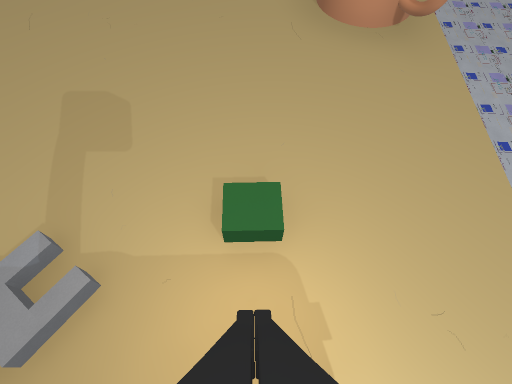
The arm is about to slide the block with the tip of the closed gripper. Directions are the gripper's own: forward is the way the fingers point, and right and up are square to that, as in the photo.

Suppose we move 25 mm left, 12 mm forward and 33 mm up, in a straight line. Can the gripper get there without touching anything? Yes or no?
Yes

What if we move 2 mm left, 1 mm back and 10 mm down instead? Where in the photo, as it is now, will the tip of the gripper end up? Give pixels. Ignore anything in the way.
(251, 345)

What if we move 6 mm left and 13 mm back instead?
(238, 343)

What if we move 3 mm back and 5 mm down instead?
(254, 336)
